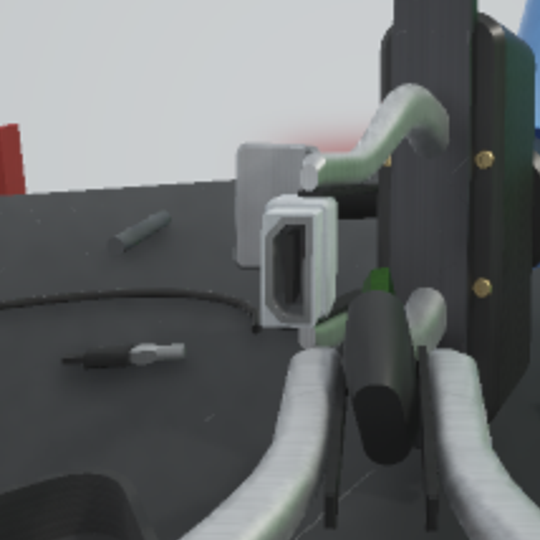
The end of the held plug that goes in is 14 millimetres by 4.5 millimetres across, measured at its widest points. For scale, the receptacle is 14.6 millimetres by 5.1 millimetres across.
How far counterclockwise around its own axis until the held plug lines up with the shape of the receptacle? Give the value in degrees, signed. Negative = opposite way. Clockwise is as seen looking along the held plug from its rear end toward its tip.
-12
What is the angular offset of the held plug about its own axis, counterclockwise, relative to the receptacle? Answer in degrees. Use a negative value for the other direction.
12
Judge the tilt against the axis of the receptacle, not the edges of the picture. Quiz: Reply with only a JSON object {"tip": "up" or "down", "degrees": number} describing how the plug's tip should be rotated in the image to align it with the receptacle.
{"tip": "down", "degrees": 19}
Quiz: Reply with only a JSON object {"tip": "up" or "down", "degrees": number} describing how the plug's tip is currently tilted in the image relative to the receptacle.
{"tip": "up", "degrees": 19}
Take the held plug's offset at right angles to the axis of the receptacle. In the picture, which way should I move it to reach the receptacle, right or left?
left
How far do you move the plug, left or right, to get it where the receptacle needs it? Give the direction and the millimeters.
15.2 mm left
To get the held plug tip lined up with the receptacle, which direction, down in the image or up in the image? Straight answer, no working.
Up
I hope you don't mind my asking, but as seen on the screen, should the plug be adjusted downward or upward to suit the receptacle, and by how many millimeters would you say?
Upward, 5.4 mm
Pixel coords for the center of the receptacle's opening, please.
[288, 270]
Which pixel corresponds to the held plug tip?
[383, 307]
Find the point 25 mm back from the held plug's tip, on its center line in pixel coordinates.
[382, 416]
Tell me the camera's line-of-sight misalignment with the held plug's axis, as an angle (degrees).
31 deg
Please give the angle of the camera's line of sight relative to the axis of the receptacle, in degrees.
13 deg
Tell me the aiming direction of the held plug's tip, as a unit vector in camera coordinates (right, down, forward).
[0.02, -0.34, 0.94]
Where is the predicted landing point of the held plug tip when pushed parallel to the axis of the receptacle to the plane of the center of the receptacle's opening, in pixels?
[383, 304]
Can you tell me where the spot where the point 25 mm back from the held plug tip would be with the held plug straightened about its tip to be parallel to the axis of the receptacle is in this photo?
[381, 354]
